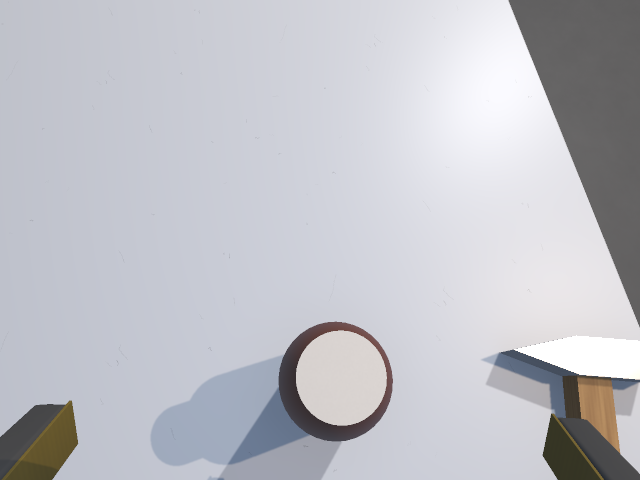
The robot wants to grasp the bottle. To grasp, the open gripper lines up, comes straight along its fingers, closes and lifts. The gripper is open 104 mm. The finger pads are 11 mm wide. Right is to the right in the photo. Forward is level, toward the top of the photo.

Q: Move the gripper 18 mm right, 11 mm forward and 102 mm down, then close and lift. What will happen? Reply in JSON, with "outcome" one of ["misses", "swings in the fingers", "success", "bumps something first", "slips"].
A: {"outcome": "success"}
